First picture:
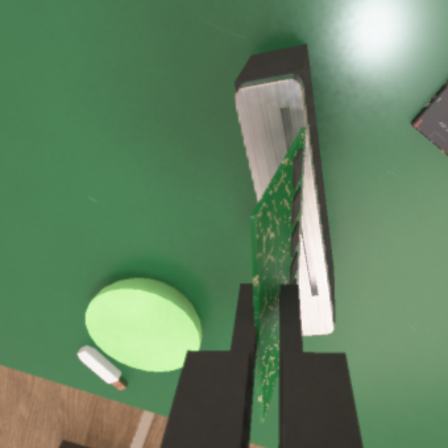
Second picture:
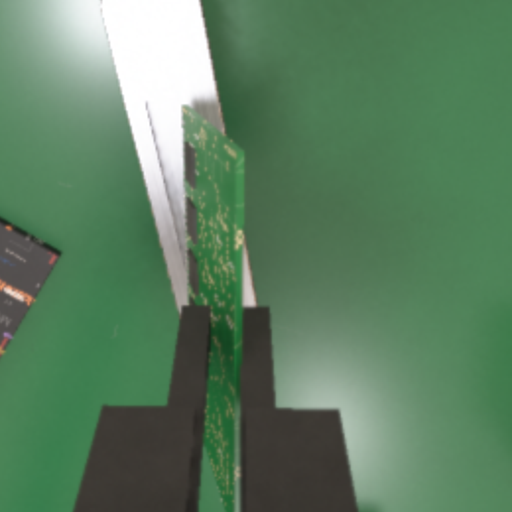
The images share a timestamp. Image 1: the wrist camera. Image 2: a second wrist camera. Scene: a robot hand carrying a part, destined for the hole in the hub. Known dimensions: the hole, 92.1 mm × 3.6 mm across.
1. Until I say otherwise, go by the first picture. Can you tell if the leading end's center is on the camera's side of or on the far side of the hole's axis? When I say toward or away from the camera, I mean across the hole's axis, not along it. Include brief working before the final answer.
The first picture: leading end at [299, 236], hole at [302, 216]
The second picture: leading end at [188, 268], hole at [186, 253]
Let g be the gap along the axis, d the offset away from the first picture's camera, and s the offset to the right in the first picture
s ≈ -0.7 mm
In the first picture it looks 8.5 mm out along the axis: 0.48 g + 0.88 d = 8.5
In the second picture it looks 4.4 mm out along the axis: 0.36 g - 0.93 d + 0.01 s = 4.4
Solving: g = 15.4 mm, d = 1.2 mm
Answer: Far side
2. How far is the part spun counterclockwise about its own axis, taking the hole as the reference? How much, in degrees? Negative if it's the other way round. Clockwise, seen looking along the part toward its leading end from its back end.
-11
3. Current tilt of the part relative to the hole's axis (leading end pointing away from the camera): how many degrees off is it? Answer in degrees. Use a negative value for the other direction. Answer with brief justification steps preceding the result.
Leading end at [299, 236]
50 mm back along its center line: [268, 316]
If it were straight, that would be at [292, 316]
The difference has a component of 3.4 px away from the camera
At about 2.22 px/mm, that's 3.4 / 2.22 = 1.5 mm
Its back end leans asin(1.5 / 50) = 2° that way, so its leading end points towards the camera
Answer: -2
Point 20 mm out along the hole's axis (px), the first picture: [300, 240]
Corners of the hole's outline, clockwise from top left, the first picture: [280, 109], [289, 107], [318, 295], [311, 295]
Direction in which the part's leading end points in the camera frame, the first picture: [0.25, -0.66, 0.71]
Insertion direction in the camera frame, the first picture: [0.09, -0.65, 0.75]
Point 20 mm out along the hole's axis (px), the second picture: [186, 278]
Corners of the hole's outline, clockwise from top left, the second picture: [144, 102], [157, 99], [220, 373], [210, 375]
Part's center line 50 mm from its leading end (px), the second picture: [225, 347]
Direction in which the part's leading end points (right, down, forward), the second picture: [-0.22, -0.45, 0.86]
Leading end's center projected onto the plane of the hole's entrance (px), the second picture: [188, 249]
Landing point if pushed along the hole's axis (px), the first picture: [300, 218]
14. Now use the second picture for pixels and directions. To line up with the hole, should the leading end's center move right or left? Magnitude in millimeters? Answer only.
Left, 0.7 mm
